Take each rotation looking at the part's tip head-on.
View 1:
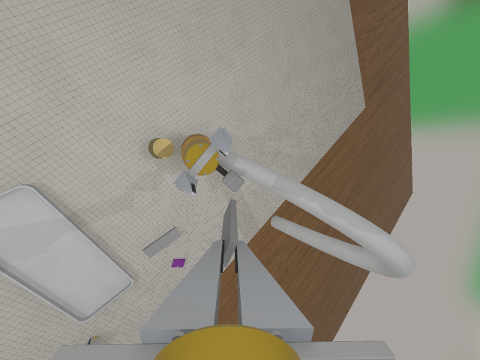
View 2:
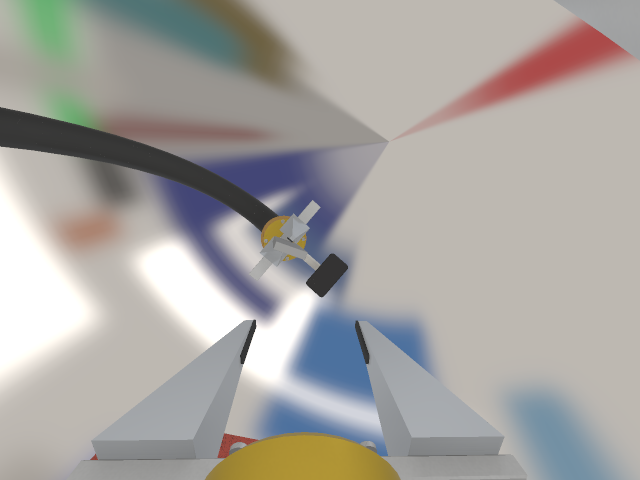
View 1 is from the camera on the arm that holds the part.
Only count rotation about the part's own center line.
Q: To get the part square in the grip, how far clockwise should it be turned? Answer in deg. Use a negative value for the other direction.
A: 21
